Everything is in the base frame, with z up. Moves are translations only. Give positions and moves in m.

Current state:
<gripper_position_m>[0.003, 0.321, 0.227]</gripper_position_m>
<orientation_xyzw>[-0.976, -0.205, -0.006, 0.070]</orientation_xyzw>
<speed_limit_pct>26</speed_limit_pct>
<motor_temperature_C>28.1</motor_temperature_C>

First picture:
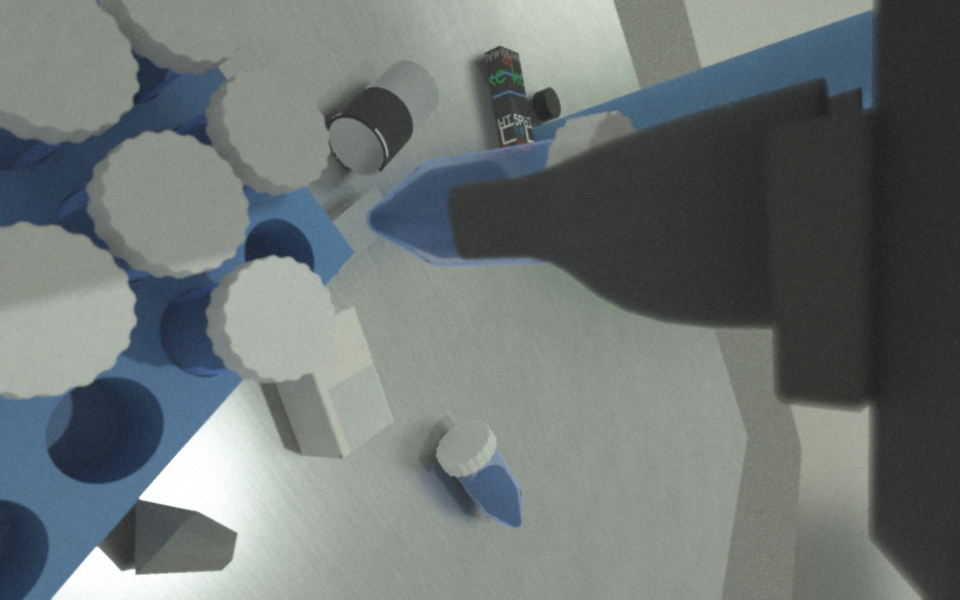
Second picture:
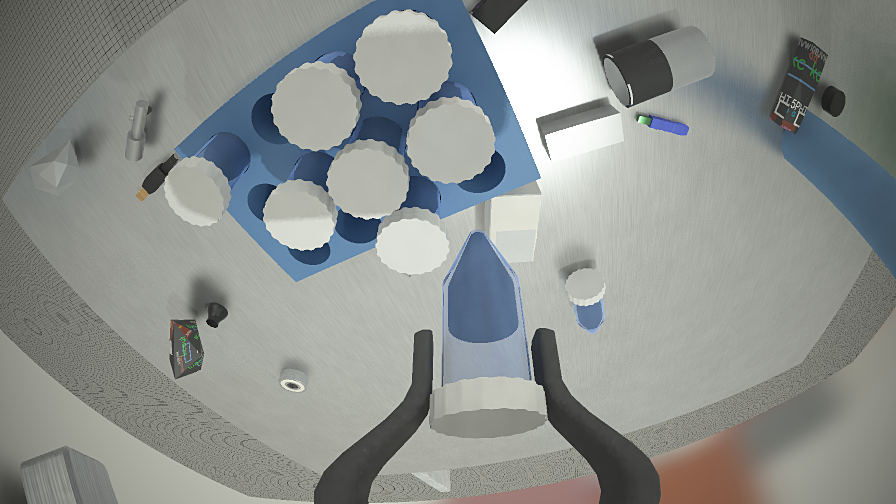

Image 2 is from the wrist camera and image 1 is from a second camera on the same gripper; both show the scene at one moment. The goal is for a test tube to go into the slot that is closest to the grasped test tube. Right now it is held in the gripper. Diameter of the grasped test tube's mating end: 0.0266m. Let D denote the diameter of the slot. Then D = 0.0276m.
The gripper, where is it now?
[0.003, 0.321, 0.227]

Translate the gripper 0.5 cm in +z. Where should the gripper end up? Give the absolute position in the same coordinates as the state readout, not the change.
[0.003, 0.321, 0.232]

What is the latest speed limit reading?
26%

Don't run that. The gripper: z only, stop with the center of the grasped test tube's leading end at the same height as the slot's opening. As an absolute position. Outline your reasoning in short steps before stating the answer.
Now at [0.003, 0.321, 0.227]
Move by [0.000, 0.000, -0.056]
x: 0.003 + 0.000 = 0.003
y: 0.321 + 0.000 = 0.321
z: 0.227 - 0.056 = 0.171
Answer: [0.003, 0.321, 0.171]
